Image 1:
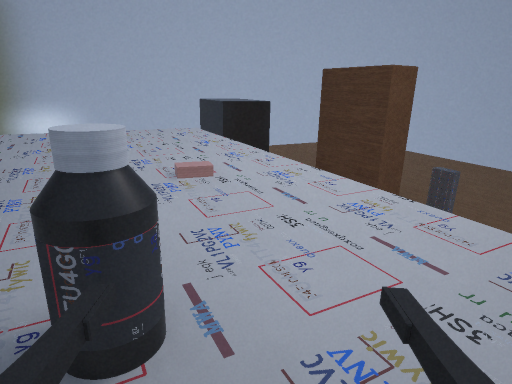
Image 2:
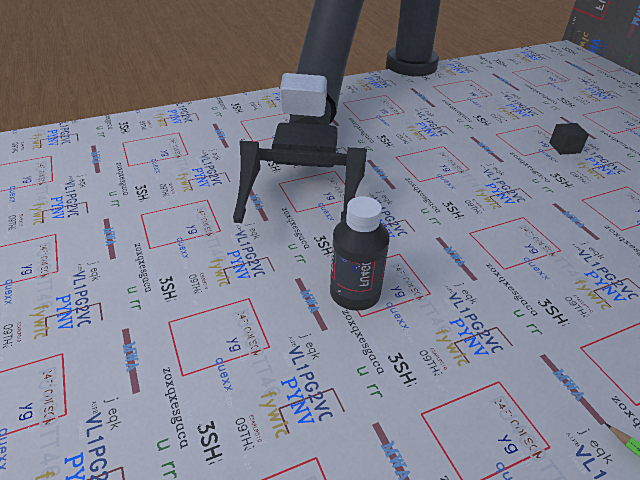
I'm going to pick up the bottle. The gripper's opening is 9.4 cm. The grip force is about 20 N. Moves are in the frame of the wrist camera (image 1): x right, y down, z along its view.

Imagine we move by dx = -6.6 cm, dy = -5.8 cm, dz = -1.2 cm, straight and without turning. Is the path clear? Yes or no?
Yes
